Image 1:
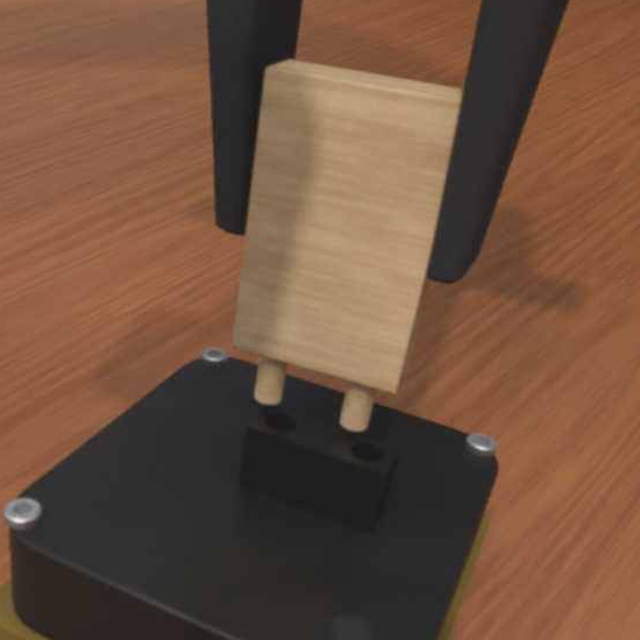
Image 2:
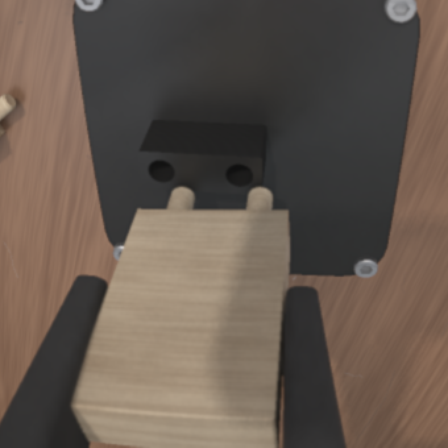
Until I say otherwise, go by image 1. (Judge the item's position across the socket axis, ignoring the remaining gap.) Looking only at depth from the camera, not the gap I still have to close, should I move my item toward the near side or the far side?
Toward the near side.
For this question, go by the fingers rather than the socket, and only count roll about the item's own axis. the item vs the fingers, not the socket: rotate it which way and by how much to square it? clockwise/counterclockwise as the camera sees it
clockwise, 4°
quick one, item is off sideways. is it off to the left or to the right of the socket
to the left
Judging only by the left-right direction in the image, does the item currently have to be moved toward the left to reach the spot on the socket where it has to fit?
No
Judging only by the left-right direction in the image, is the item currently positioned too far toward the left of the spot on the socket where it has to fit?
Yes
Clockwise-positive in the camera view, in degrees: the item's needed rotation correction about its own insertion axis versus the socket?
4°
